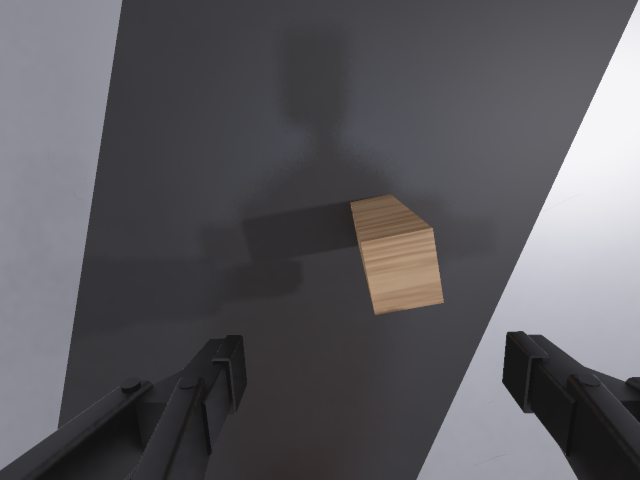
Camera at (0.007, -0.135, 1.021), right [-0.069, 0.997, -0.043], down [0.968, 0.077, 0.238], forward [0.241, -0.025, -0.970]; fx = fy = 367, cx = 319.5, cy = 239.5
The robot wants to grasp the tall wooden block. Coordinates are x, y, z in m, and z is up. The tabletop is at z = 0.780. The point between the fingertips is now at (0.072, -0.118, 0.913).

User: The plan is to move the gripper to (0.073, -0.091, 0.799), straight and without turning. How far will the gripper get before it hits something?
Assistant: About 0.097 m
